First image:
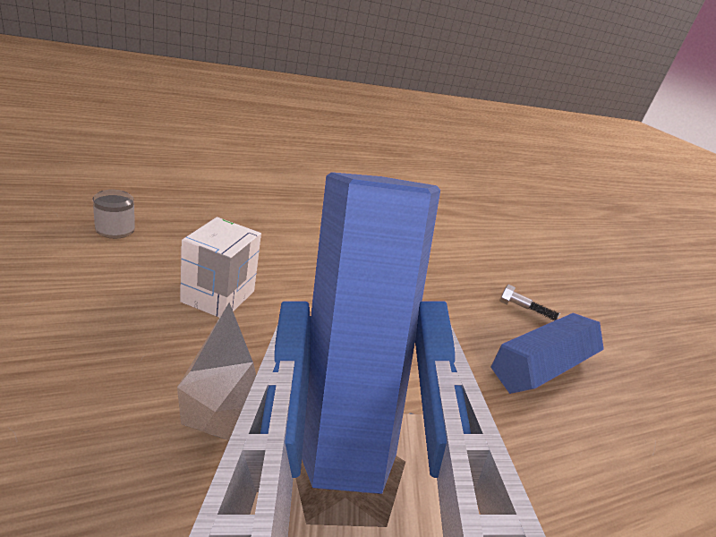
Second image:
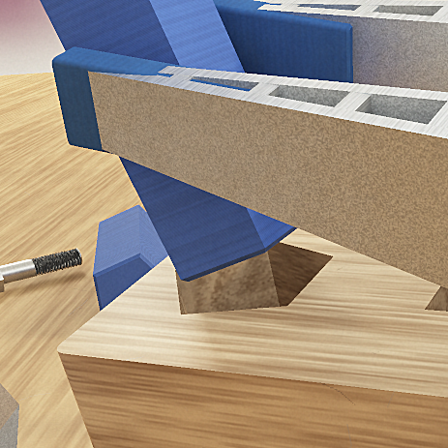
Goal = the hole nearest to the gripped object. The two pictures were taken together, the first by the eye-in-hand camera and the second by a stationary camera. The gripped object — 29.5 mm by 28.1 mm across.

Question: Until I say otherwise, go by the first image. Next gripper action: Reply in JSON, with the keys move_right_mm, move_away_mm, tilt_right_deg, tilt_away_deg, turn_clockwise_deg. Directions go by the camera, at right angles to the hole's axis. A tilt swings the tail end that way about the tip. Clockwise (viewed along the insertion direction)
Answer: {"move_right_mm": 0.6, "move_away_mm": 0.0, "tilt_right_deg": -4, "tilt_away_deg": -18, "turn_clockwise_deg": 1}
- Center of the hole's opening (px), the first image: x=348, y=476
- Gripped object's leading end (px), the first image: x=346, y=463
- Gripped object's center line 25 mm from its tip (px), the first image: x=357, y=383
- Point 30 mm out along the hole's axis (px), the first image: x=352, y=404
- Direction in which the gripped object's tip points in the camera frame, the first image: [-0.13, 0.96, 0.24]
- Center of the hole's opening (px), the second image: x=248, y=275
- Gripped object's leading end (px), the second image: x=241, y=250
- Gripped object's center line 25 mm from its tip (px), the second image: x=186, y=135
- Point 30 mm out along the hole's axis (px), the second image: x=215, y=136
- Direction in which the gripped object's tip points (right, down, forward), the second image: [0.37, 0.87, 0.32]
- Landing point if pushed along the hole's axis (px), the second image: x=247, y=276
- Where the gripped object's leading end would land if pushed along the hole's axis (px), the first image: x=345, y=476
